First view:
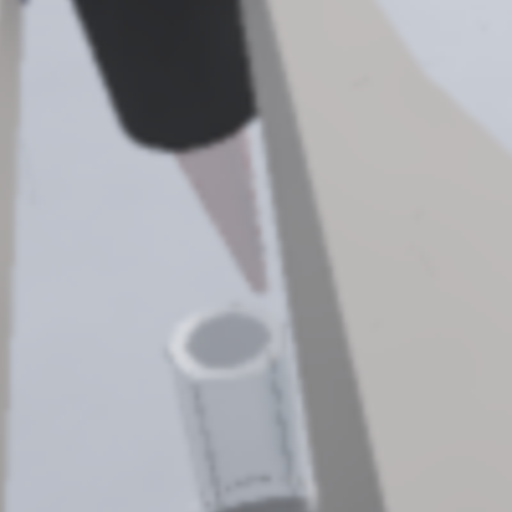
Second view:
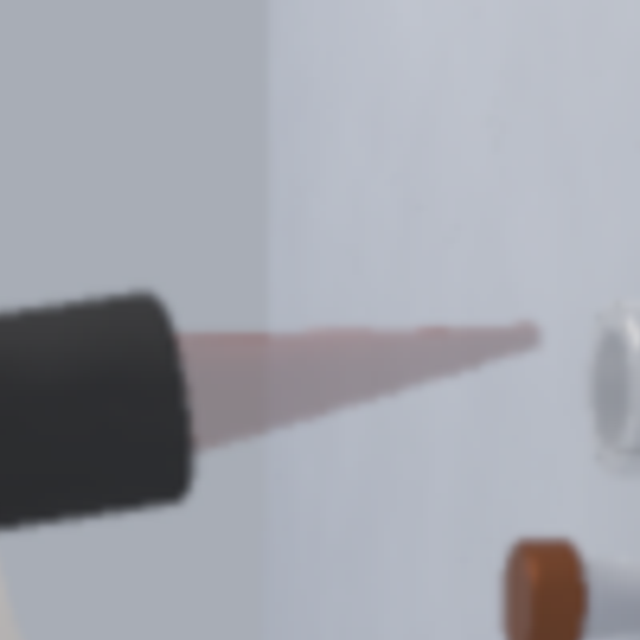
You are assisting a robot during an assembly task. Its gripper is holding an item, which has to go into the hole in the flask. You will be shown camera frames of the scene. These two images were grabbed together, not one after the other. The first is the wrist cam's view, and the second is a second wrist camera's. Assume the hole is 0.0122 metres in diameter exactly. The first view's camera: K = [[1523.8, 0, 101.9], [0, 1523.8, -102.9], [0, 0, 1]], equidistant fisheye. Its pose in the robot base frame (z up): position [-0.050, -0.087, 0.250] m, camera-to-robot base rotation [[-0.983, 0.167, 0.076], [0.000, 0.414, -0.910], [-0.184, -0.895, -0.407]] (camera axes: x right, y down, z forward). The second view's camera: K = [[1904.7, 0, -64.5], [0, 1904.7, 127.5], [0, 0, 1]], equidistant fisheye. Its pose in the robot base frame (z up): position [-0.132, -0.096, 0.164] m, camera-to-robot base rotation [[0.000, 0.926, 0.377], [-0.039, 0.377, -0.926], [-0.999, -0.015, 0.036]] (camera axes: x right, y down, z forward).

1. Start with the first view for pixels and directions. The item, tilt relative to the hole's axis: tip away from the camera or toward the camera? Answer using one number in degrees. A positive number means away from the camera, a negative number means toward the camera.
7

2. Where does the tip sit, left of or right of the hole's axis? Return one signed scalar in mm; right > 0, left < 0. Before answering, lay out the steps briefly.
Tip at (260, 289), hole at (226, 340)
Gap along the axis ≈ 8.5 mm
Pushed straight in, it lands at (267, 333)
Its miss has a component of 42.0 px right
Scale that way ≈ 6.95 px/mm
Offset = 42.0 / 6.95 = 6.0 mm
=> 6.0

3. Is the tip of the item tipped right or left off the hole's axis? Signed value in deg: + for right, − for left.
7
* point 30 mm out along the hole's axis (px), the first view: (195, 174)
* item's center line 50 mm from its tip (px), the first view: (167, 18)
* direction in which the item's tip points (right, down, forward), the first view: [0.29, 0.81, 0.51]
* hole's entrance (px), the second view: (610, 389)
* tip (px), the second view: (537, 335)
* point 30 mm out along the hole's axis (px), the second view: (315, 391)
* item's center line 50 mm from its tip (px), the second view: (27, 417)
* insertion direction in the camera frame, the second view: [1.00, 0.01, -0.04]
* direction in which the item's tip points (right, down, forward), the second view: [0.99, -0.14, 0.04]
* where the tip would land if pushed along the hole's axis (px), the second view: (619, 335)

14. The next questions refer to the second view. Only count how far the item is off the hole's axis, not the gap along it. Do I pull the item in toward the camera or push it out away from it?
Push it out away from the camera, 2.8 mm.

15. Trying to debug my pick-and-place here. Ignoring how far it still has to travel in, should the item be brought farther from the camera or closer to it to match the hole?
Farther
